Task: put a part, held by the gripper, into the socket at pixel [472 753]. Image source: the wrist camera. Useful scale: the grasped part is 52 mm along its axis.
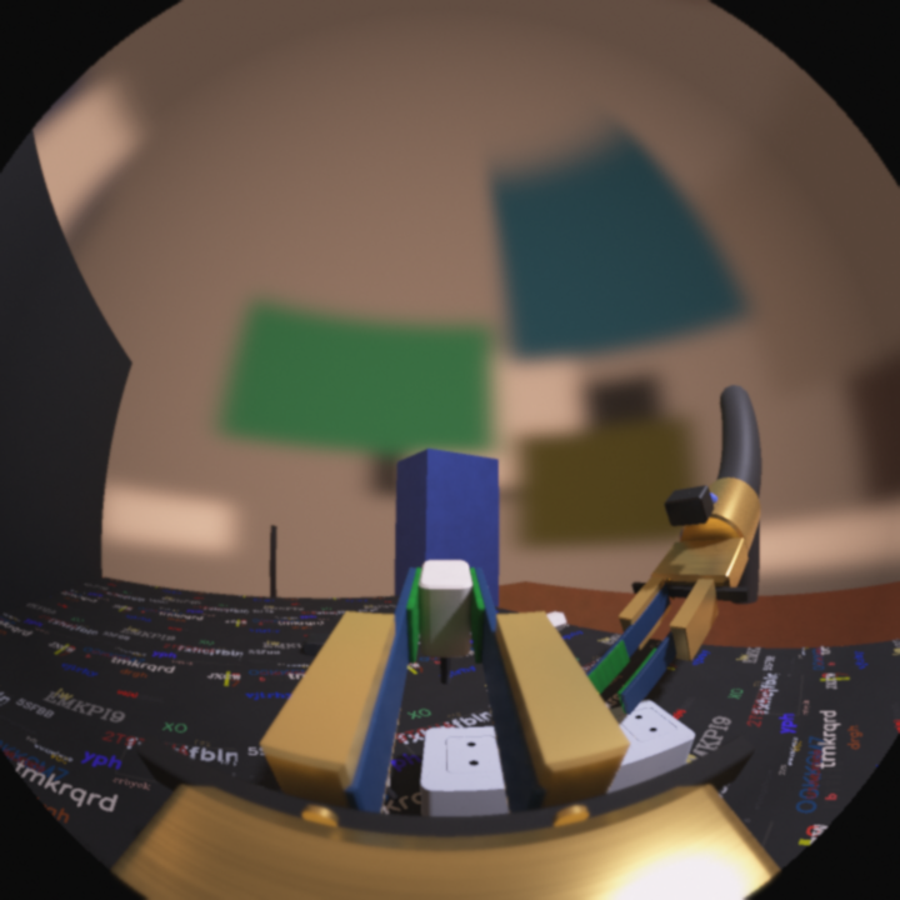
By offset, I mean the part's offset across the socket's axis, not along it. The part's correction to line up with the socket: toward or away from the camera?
Away
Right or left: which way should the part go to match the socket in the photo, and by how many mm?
Right, 15.1 mm
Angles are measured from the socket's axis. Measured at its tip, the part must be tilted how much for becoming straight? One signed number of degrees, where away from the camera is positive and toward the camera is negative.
-12°
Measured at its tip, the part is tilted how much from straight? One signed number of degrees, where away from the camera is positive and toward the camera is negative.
+12°
